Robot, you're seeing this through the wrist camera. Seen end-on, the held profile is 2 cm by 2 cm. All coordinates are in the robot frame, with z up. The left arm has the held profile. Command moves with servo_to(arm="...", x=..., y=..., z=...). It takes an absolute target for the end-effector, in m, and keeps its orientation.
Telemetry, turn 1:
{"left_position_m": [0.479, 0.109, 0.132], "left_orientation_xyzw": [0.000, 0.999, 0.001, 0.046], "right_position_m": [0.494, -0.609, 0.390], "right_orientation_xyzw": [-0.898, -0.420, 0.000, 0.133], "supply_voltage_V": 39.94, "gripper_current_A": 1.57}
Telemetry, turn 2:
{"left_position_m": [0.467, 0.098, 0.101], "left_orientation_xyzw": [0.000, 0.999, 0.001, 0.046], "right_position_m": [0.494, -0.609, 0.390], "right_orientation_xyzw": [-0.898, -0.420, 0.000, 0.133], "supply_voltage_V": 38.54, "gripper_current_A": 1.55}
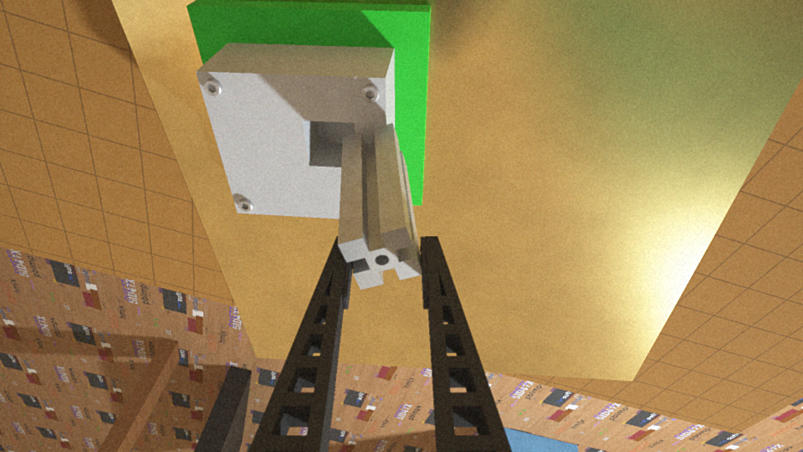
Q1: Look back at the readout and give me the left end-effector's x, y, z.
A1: [0.467, 0.098, 0.101]
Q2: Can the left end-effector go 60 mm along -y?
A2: servo_to(arm="left", x=0.467, y=0.038, z=0.101)
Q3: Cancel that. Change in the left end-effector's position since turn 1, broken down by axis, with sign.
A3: [-0.012, -0.011, -0.031]
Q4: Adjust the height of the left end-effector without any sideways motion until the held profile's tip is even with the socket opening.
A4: servo_to(arm="left", x=0.467, y=0.098, z=0.098)
